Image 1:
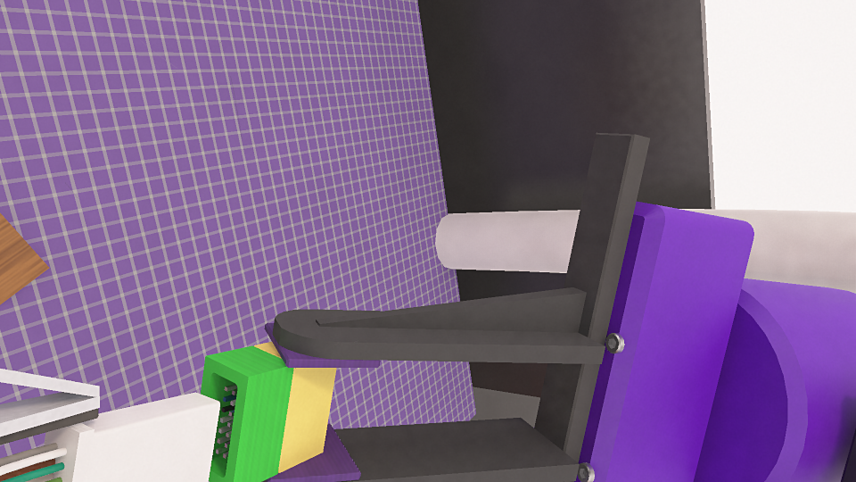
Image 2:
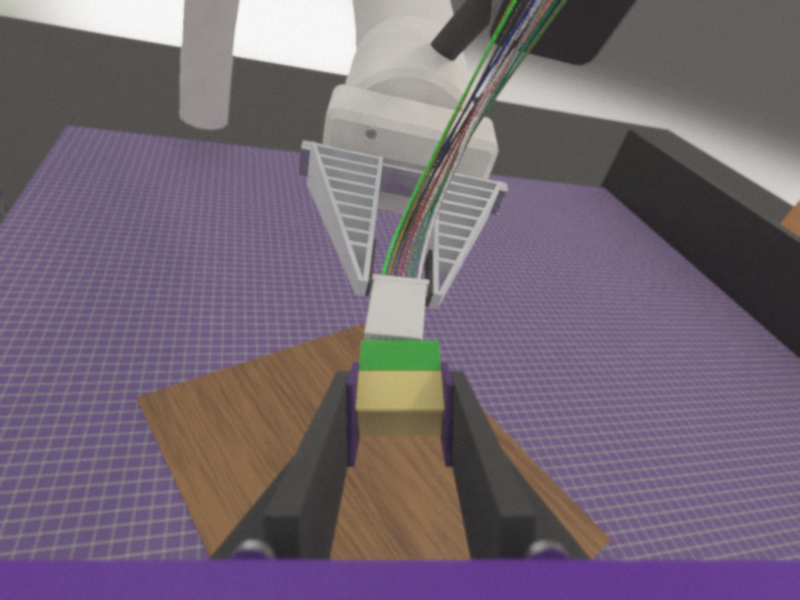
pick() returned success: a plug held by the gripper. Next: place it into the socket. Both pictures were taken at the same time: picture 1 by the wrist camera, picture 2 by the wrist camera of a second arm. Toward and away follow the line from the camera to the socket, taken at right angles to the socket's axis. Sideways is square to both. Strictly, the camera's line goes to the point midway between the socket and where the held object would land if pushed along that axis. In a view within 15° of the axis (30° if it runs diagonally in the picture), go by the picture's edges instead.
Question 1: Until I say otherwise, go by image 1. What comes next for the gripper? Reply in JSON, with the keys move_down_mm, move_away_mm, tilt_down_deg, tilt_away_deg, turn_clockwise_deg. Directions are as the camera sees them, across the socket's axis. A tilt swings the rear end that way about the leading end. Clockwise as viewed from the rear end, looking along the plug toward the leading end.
{"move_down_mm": -2.2, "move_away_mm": -0.5, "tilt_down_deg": 2, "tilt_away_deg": 6, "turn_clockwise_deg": 3}
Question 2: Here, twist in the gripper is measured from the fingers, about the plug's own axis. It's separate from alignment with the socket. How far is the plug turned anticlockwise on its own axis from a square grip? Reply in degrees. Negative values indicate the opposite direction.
-9
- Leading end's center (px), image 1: (200, 445)
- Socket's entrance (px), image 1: (218, 425)
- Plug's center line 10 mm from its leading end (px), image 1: (149, 461)
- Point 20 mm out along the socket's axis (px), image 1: (106, 463)
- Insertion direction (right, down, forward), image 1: [0.52, -0.02, 0.85]
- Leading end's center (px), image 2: (392, 342)
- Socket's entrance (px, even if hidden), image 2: (400, 354)
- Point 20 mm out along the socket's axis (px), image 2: (400, 308)
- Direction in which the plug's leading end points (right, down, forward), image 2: [-0.09, 0.71, -0.70]
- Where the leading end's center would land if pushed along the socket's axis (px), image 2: (392, 352)
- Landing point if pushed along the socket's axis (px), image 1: (219, 438)
